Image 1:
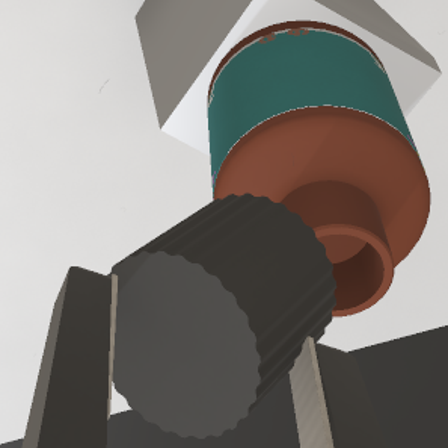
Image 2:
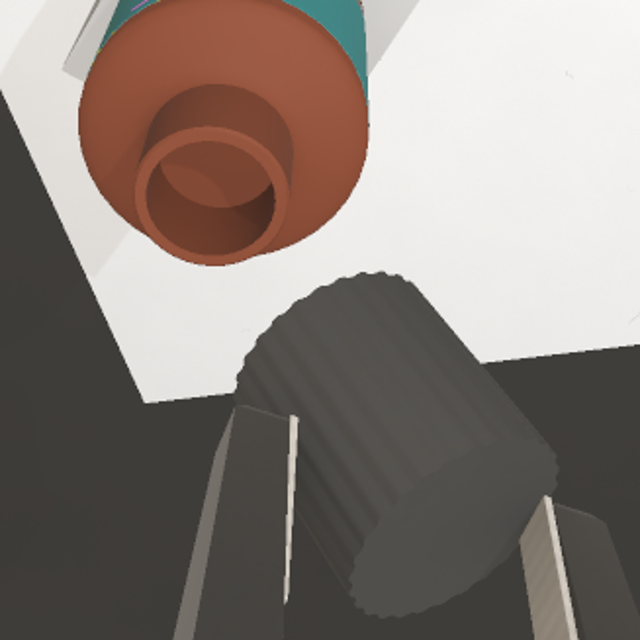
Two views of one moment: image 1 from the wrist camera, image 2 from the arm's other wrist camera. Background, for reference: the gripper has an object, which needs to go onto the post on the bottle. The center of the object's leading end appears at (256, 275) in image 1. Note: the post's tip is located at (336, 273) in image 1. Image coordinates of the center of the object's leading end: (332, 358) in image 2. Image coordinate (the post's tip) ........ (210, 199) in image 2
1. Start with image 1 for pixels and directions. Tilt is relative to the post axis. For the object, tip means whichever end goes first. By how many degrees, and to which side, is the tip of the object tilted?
27° to the right
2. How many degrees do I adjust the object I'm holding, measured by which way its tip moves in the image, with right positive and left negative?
-27°
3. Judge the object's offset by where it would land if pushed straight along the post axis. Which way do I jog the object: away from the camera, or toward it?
away
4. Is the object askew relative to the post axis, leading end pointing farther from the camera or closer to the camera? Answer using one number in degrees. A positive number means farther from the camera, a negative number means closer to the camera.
20
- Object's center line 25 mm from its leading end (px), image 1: (178, 339)
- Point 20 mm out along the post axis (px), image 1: (354, 354)
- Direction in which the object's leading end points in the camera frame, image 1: [0.55, -0.14, 0.82]
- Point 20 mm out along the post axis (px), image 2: (195, 283)
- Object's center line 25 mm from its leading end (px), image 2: (447, 516)
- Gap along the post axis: 16.5 mm
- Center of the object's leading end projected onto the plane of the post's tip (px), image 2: (333, 283)
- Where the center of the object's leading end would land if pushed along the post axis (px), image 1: (249, 212)
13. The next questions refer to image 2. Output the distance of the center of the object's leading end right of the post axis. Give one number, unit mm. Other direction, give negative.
16.8
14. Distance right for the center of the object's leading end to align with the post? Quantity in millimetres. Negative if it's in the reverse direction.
-16.8
